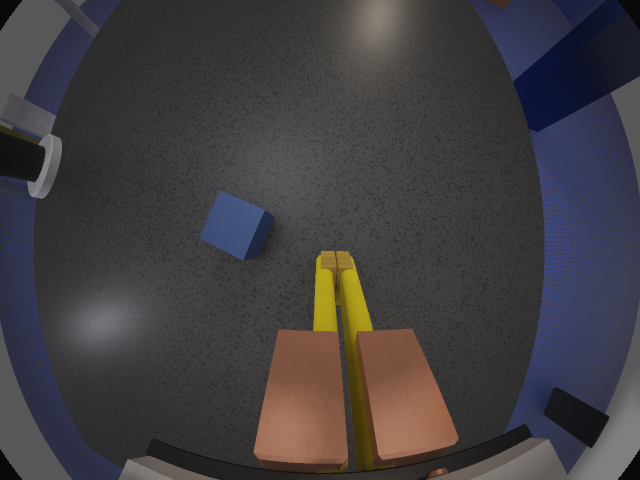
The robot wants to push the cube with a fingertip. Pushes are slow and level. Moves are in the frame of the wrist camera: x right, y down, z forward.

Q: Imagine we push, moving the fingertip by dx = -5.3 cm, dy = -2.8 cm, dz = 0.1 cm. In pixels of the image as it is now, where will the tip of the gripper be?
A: (251, 224)

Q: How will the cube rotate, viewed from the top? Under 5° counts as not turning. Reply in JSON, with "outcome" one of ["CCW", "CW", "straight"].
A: {"outcome": "CCW"}

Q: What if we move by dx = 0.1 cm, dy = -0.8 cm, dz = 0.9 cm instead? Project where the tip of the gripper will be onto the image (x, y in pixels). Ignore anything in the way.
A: (334, 255)
